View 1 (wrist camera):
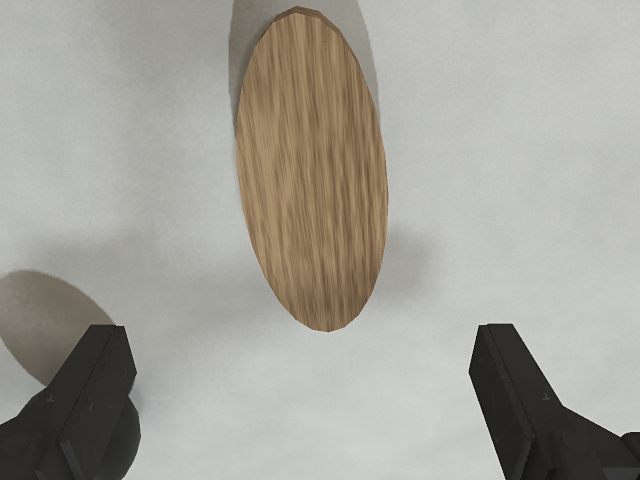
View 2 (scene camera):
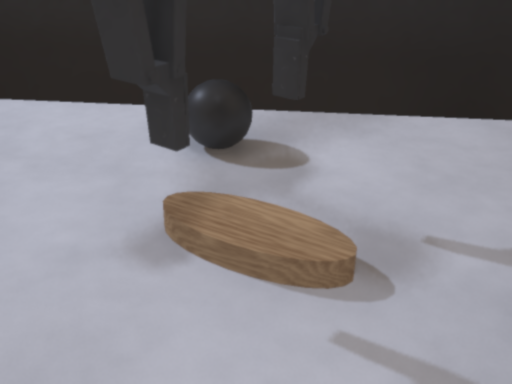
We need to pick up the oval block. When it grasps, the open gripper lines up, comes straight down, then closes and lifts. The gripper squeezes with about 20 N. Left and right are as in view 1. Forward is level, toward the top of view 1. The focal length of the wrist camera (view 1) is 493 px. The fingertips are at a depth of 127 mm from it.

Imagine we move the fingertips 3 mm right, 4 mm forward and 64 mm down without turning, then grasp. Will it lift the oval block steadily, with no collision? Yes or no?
Yes

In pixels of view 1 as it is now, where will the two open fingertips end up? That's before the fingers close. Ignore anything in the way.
(193, 216) and (435, 215)

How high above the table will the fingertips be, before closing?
8 mm
